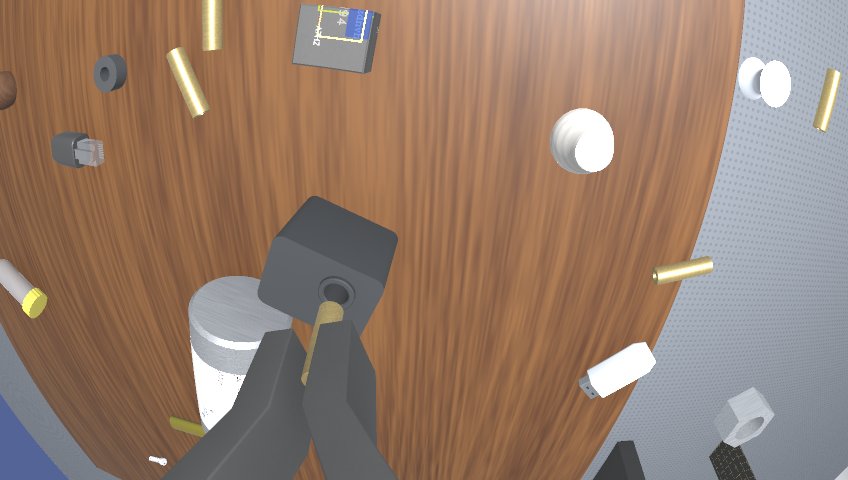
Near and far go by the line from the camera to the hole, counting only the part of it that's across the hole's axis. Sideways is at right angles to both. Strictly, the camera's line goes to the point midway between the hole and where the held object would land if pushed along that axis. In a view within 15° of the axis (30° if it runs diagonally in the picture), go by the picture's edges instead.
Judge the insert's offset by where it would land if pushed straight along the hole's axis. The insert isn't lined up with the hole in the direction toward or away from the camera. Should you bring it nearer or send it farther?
Nearer
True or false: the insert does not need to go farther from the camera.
True
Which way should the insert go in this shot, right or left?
It should go left.
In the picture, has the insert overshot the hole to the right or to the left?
It has overshot to the right.
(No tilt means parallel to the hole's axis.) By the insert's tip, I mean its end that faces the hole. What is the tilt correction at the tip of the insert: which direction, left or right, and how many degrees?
Right, 7°
